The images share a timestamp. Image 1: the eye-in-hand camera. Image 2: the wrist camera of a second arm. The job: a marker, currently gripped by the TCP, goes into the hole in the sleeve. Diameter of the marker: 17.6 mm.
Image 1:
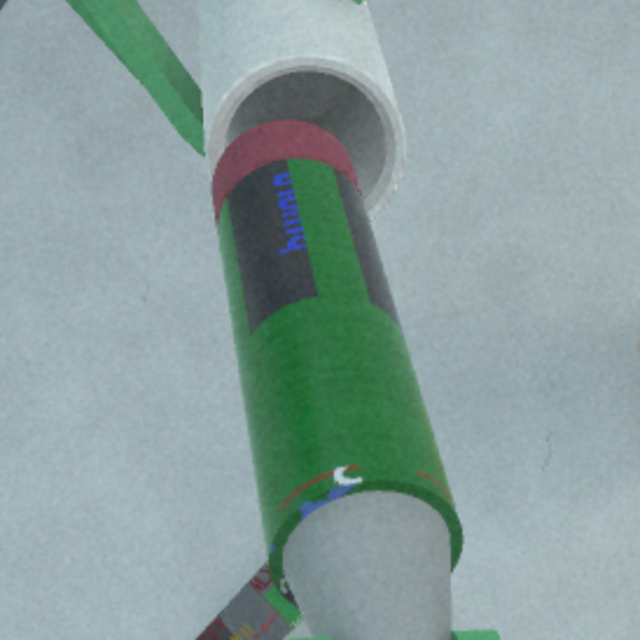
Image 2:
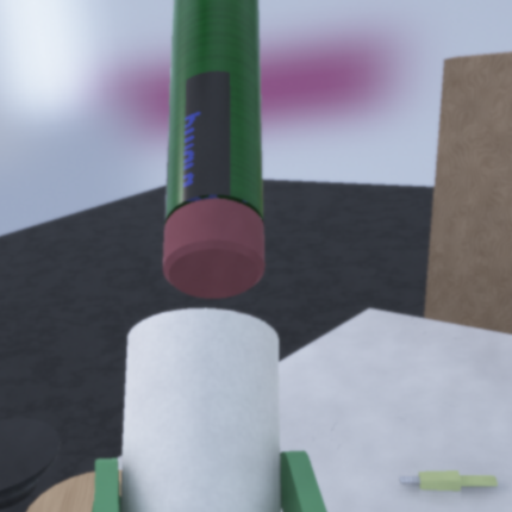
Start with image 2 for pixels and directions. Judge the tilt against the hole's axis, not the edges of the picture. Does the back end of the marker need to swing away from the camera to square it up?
No

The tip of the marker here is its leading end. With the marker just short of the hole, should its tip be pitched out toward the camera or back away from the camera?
Back away from the camera

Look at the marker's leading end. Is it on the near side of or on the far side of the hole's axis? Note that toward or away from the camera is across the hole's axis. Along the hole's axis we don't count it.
Near side

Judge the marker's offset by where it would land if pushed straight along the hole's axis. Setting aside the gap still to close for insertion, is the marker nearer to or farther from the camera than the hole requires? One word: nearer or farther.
nearer

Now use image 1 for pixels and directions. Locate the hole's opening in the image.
[306, 156]

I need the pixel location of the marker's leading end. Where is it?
[283, 184]

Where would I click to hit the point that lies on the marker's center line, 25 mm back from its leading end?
[310, 303]

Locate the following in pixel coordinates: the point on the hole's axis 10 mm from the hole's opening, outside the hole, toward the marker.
[313, 192]

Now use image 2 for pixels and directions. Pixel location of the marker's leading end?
[213, 275]

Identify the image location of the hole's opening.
[202, 340]

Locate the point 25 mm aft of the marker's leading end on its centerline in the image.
[214, 158]

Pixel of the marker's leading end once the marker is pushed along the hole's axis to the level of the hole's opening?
[212, 331]

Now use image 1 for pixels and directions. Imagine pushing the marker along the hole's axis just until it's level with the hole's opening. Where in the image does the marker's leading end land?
[277, 145]
